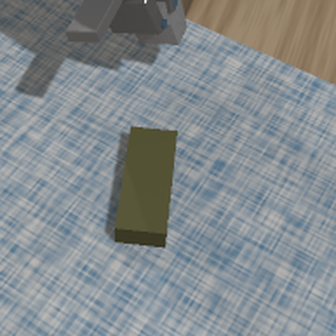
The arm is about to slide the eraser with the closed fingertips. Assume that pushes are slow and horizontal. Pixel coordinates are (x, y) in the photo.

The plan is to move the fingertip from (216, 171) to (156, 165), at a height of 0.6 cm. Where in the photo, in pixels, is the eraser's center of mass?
(147, 184)

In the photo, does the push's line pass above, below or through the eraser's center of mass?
Above it

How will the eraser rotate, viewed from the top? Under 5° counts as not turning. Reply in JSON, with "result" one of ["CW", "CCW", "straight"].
{"result": "CCW"}
